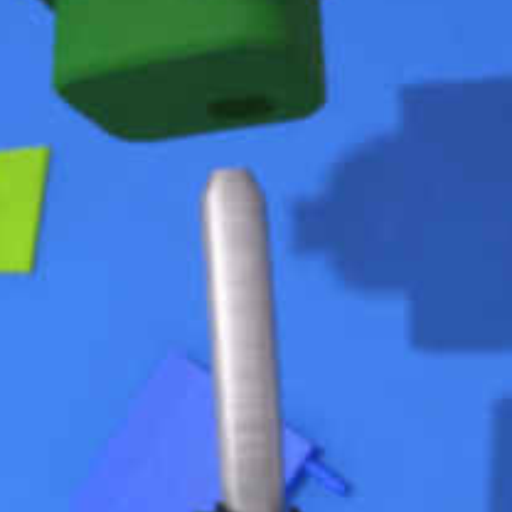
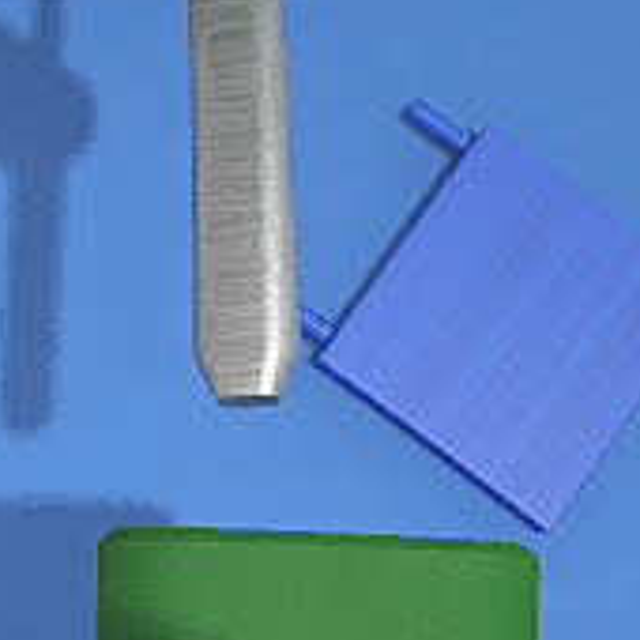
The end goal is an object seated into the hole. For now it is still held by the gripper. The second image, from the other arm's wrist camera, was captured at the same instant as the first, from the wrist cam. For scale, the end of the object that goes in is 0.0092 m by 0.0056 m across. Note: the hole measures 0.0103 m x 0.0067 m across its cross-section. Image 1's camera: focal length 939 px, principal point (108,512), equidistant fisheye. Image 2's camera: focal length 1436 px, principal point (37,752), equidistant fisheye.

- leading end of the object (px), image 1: (230,171)
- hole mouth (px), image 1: (240,108)
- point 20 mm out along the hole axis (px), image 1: (242,238)
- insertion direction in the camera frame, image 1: [0.02, -1.00, 0.01]
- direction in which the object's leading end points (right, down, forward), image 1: [-0.07, -0.99, -0.14]
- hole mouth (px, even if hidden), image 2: (240,541)
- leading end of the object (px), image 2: (248,401)
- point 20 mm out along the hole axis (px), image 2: (244,316)
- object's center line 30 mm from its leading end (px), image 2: (240,95)
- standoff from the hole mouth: 12 mm
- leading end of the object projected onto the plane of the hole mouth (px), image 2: (246,538)
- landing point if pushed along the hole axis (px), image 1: (228,95)
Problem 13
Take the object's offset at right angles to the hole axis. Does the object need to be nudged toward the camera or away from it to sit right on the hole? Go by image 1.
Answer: Away from it
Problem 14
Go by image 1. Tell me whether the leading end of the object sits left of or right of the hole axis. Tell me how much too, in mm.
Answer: left, 2 mm
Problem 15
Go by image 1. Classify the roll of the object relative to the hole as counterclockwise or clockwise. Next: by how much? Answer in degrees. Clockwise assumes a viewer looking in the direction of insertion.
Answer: clockwise, 19 degrees
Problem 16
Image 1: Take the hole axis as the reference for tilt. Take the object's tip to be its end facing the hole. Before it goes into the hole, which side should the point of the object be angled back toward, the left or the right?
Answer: It should be angled back toward the right.
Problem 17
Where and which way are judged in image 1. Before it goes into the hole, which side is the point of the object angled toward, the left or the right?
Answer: It's angled toward the left.
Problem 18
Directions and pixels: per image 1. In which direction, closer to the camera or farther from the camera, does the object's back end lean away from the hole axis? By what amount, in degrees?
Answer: farther, 9 degrees
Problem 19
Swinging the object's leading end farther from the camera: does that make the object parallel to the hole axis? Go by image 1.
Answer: yes
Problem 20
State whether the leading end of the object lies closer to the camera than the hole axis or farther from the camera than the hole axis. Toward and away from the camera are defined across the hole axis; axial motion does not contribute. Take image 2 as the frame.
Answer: closer
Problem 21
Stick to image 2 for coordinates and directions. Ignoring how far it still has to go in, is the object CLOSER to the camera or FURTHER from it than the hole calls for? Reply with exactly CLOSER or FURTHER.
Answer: CLOSER
